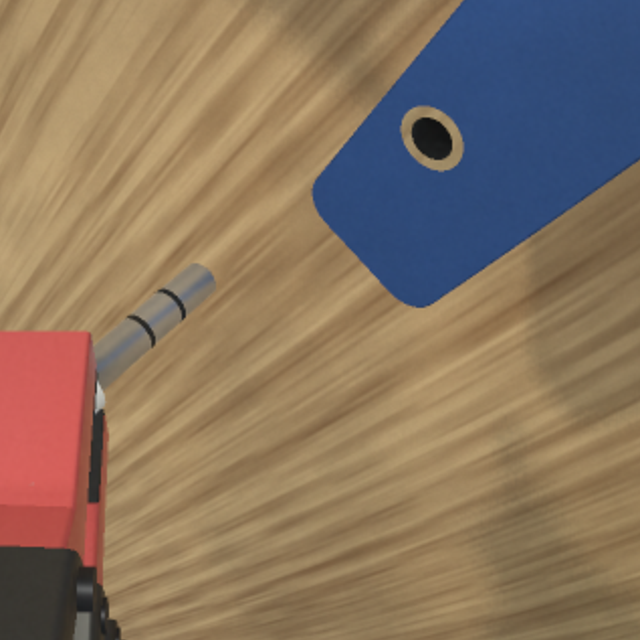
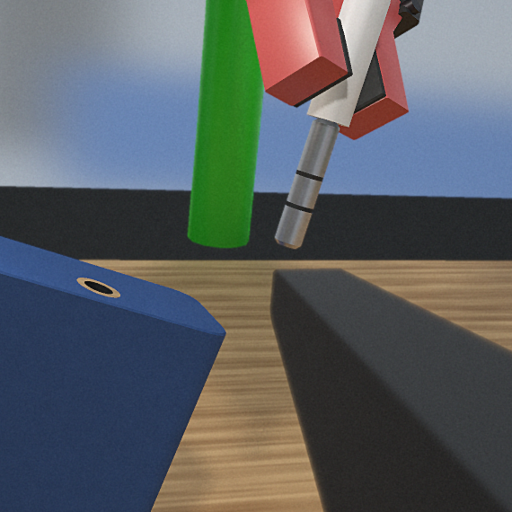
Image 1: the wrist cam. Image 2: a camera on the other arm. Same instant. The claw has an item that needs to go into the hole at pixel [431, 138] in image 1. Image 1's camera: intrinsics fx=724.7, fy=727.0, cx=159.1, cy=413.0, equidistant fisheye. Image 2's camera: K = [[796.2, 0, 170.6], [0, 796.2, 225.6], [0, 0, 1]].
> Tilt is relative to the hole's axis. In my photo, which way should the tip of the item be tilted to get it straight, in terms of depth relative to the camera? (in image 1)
Toward the camera
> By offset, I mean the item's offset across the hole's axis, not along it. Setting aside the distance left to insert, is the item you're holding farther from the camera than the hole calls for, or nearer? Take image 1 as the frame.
Farther
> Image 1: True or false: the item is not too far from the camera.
False
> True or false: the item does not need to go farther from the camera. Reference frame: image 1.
True
